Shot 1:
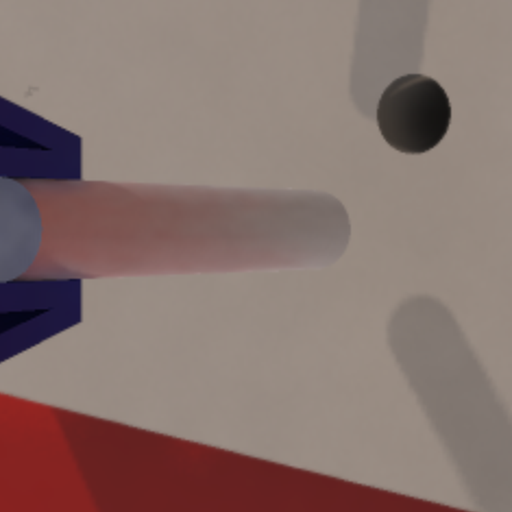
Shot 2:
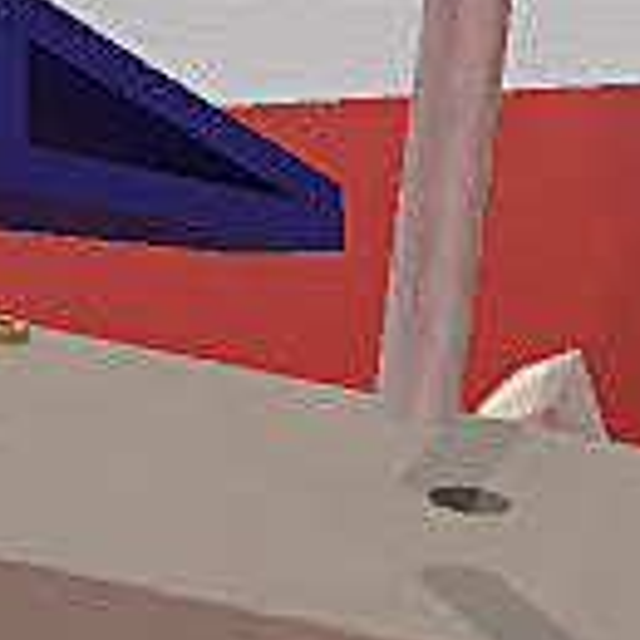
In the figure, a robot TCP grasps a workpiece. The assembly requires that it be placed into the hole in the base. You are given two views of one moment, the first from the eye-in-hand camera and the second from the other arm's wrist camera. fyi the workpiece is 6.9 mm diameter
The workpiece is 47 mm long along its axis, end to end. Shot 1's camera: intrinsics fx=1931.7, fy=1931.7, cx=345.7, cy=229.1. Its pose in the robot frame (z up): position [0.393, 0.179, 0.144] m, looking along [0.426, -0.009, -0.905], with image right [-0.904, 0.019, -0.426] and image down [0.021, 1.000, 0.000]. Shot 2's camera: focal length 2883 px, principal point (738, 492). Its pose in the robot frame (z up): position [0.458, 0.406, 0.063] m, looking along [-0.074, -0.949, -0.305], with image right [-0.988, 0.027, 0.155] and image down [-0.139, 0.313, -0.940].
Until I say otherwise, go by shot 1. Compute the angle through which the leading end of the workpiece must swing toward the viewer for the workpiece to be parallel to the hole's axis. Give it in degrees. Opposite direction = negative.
0.0
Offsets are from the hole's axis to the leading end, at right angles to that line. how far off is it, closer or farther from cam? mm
farther, 4 mm
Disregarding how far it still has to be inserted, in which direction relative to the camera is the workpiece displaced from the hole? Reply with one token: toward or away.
away
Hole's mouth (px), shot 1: (413, 113)
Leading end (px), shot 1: (314, 229)
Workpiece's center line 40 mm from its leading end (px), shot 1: (58, 229)
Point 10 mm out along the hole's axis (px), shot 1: (368, 107)
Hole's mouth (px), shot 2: (470, 500)
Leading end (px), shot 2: (415, 413)
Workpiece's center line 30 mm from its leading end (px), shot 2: (461, 55)
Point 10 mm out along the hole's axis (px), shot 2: (484, 391)
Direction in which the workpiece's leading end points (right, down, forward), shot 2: [-0.15, 0.94, 0.31]
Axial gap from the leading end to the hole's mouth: 10 mm
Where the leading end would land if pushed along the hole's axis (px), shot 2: (400, 531)
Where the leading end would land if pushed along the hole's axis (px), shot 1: (364, 229)
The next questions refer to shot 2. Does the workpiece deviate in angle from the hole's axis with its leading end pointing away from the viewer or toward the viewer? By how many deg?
0.0 degrees
